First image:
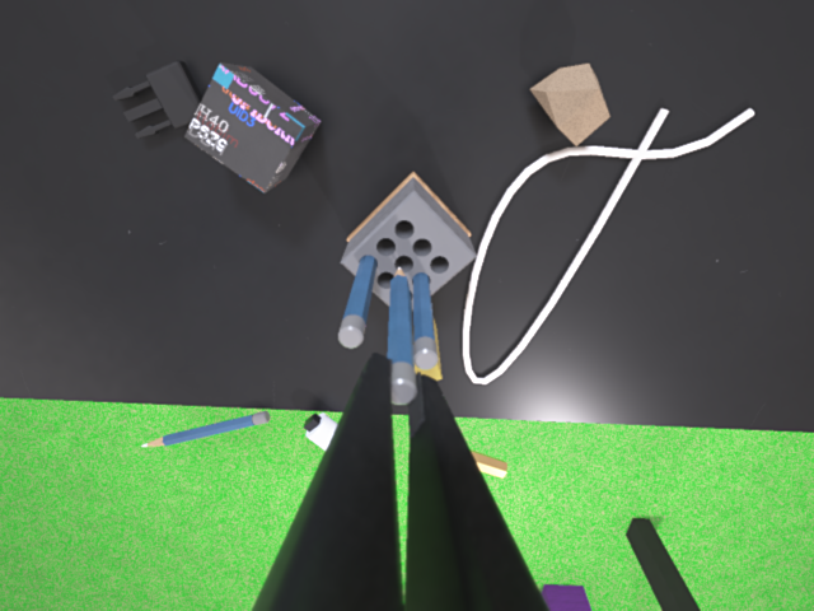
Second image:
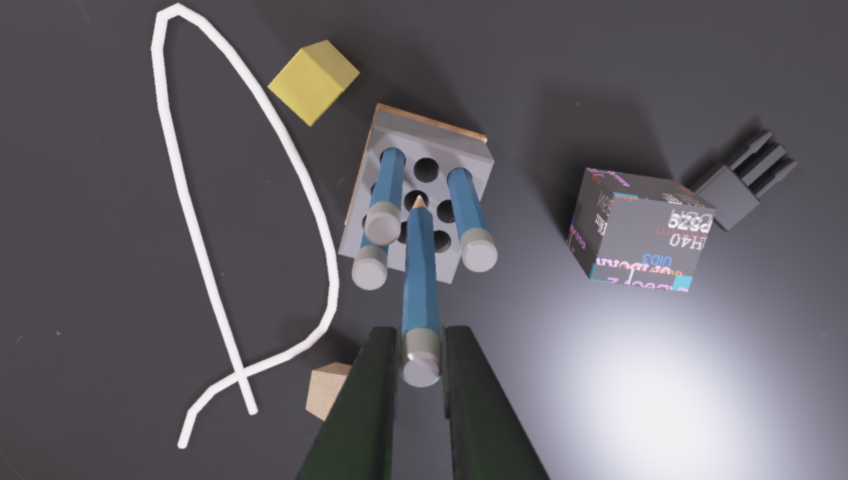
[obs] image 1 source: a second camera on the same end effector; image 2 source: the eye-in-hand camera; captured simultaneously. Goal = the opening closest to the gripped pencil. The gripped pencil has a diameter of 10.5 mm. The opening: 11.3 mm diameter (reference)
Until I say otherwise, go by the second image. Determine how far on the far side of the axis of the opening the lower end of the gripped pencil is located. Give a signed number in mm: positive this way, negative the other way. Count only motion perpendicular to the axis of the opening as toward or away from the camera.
-3
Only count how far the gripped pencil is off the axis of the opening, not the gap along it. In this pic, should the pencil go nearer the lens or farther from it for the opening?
Farther
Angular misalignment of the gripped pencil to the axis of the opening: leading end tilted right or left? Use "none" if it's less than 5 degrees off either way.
none
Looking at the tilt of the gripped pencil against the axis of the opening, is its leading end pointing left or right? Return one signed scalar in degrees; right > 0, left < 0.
0
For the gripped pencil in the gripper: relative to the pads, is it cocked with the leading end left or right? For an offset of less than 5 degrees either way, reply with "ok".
ok
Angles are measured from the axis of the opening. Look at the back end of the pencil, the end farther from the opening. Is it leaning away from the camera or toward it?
Away
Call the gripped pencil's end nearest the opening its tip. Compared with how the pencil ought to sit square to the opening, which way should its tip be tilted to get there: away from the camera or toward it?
Away from the camera
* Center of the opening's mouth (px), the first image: (404, 264)
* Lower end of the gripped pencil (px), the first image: (399, 267)
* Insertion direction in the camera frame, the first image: [0.01, -0.45, 0.89]
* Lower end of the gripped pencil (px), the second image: (419, 196)
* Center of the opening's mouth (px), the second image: (416, 202)
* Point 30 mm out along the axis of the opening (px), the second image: (416, 225)
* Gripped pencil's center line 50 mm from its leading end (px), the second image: (420, 244)
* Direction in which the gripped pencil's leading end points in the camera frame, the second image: [-0.02, -0.42, 0.91]
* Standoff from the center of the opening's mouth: 1 mm
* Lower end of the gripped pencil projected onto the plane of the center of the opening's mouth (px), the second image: (419, 196)
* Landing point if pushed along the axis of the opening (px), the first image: (399, 267)
